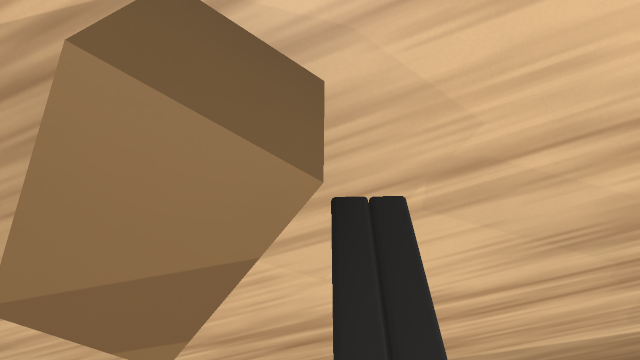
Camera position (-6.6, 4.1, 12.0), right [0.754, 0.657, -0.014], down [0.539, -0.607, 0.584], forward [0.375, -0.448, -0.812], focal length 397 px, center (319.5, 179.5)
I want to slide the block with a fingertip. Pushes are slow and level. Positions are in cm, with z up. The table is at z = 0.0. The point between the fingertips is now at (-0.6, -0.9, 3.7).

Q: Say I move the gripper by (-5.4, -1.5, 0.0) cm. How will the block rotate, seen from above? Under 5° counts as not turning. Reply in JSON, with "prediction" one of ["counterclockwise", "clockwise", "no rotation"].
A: {"prediction": "counterclockwise"}

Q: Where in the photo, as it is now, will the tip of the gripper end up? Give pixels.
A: (169, 156)

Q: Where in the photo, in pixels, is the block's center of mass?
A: (167, 189)

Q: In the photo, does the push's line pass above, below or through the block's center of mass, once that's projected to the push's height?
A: Above it
